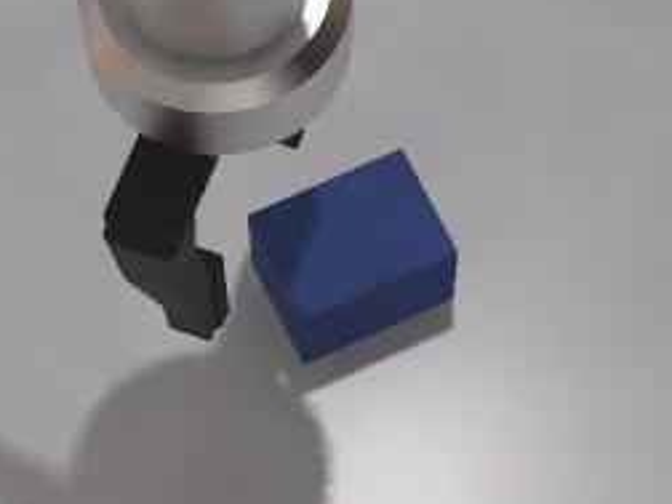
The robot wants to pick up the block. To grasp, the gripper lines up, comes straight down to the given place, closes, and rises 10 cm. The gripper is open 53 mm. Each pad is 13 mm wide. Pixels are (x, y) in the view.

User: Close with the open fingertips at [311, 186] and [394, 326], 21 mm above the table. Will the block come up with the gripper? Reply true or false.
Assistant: true
